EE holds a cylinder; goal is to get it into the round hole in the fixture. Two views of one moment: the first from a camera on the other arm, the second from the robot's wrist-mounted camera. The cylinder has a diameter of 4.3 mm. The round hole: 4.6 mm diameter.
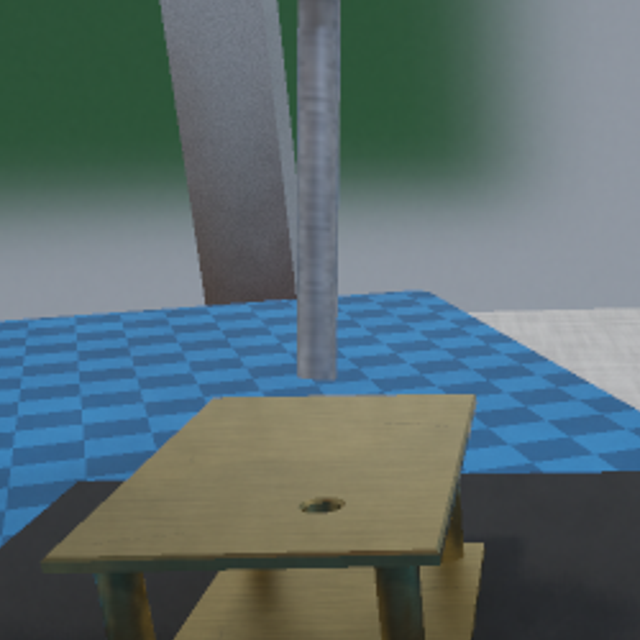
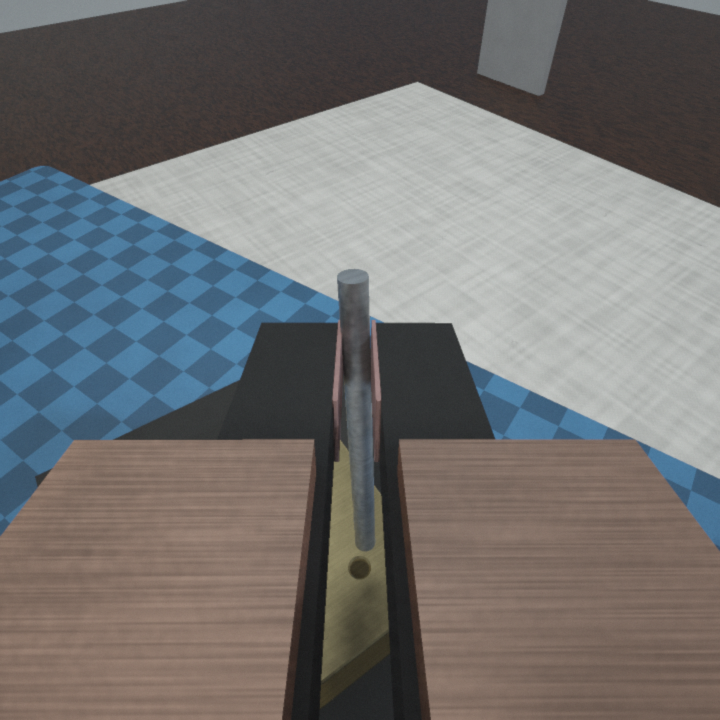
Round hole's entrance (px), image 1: (321, 505)
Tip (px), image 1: (316, 377)
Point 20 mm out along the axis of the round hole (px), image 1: (302, 335)
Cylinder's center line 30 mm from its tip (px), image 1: (318, 88)
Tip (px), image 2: (365, 542)
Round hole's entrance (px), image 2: (359, 567)
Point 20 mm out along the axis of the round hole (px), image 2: (358, 533)
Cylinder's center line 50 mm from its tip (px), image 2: (356, 356)
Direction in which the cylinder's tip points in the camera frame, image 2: [0.03, 0.79, 0.61]
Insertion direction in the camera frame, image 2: [0.01, 0.67, 0.74]
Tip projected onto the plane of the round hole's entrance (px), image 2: (365, 567)
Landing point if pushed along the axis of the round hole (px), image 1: (331, 507)
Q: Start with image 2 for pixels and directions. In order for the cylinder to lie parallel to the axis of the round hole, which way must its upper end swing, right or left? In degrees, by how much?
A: Right, 1 deg
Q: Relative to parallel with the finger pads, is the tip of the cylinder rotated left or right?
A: Right
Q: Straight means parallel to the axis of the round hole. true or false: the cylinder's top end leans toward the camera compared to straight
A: false
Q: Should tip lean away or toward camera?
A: away
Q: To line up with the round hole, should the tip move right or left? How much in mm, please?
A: Left, 1.4 mm
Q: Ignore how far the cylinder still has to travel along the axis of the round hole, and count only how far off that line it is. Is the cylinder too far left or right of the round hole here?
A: right
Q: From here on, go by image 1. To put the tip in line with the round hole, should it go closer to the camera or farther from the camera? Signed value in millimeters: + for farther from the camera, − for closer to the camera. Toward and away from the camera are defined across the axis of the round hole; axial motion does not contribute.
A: 1.0
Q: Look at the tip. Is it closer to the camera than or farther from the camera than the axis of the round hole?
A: Closer
